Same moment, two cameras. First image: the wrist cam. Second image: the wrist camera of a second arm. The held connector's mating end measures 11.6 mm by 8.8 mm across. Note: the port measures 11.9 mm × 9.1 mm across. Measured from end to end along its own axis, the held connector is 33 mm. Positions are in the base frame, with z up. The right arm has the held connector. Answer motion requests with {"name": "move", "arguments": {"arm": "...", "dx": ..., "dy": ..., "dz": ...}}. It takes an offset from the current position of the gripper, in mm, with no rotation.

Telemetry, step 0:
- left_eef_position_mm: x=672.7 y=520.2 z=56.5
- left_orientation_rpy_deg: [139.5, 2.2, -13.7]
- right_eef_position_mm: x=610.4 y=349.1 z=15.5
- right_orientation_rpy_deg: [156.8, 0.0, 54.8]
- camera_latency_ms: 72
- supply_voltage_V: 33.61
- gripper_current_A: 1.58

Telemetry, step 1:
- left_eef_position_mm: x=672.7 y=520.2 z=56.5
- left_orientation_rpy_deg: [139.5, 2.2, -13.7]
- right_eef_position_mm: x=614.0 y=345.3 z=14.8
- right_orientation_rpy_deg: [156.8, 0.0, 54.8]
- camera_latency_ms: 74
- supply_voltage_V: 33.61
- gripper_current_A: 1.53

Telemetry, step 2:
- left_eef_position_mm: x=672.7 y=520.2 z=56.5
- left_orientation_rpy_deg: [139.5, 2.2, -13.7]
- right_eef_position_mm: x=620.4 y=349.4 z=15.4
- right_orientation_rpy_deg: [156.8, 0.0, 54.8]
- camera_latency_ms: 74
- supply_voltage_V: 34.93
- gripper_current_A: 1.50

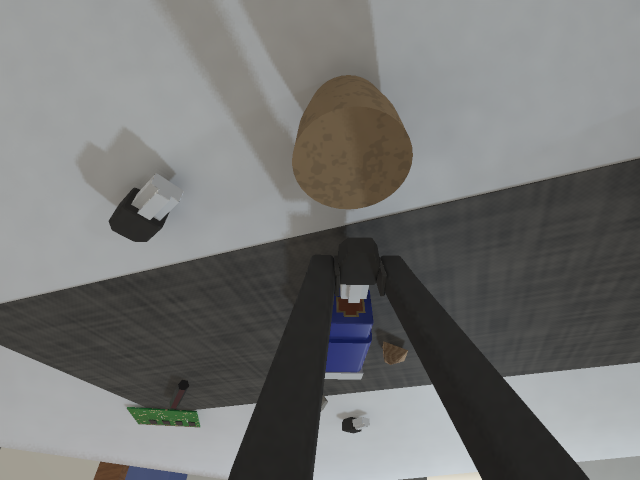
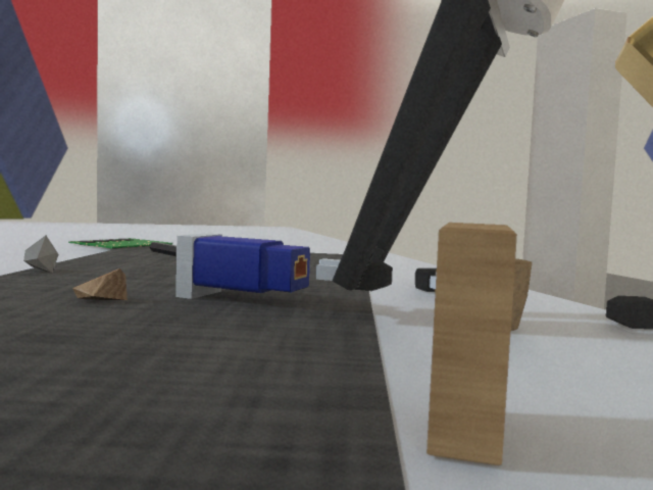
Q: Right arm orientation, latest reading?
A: [156.8, 0.0, 54.8]
